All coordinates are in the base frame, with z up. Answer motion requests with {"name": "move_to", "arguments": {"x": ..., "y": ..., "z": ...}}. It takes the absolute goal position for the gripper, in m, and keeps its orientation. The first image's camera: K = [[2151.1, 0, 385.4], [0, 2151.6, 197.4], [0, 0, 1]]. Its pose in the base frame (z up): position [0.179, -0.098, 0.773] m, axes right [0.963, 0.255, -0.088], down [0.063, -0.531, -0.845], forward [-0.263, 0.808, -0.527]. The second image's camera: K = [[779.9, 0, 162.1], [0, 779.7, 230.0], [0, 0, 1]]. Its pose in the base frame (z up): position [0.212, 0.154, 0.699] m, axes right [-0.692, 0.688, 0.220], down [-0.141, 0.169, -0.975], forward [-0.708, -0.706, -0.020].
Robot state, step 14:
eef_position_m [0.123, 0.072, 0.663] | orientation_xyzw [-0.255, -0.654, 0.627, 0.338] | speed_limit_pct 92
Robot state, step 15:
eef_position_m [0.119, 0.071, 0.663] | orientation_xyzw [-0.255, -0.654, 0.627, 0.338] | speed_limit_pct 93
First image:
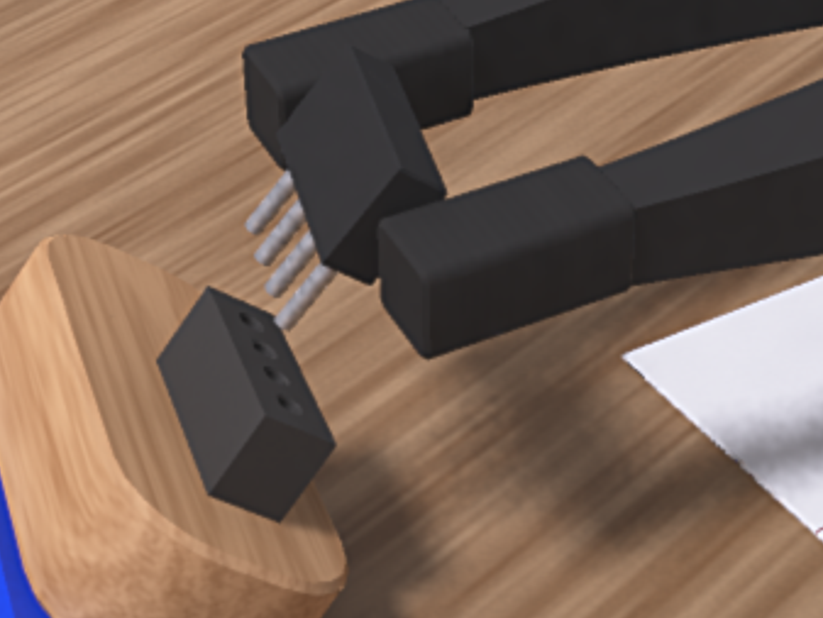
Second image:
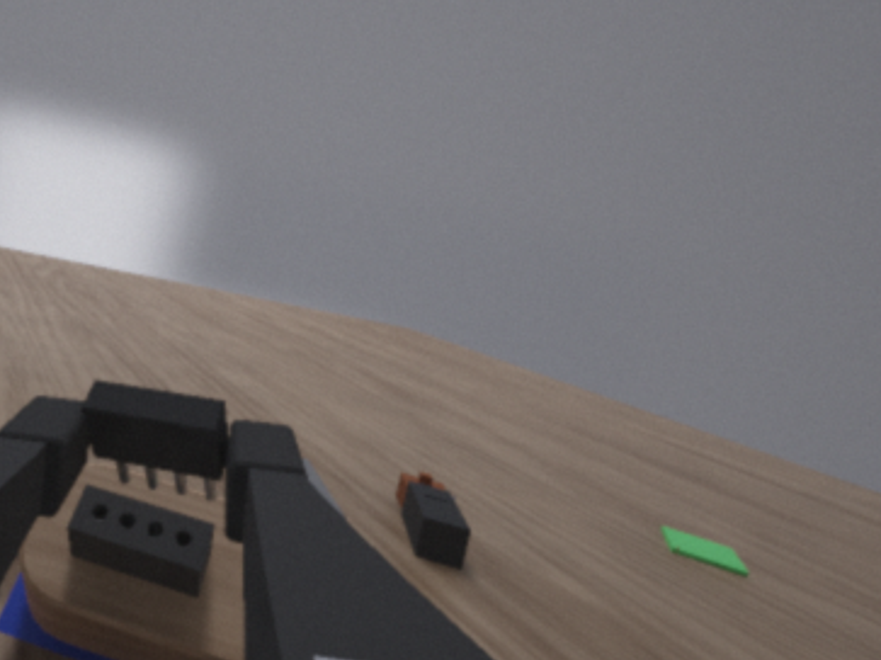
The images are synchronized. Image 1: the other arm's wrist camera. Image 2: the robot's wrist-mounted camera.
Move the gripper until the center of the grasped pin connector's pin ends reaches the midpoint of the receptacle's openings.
{"name": "move_to", "arguments": {"x": 0.119, "y": 0.067, "z": 0.655}}
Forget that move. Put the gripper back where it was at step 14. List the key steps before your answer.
Now at [0.119, 0.071, 0.663]
Move by [0.004, 0.001, 0.000]
x: 0.119 + 0.004 = 0.123
y: 0.071 + 0.001 = 0.072
z: 0.663 + 0.000 = 0.663
Final answer: {"name": "move_to", "arguments": {"x": 0.123, "y": 0.072, "z": 0.663}}
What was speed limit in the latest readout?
93%
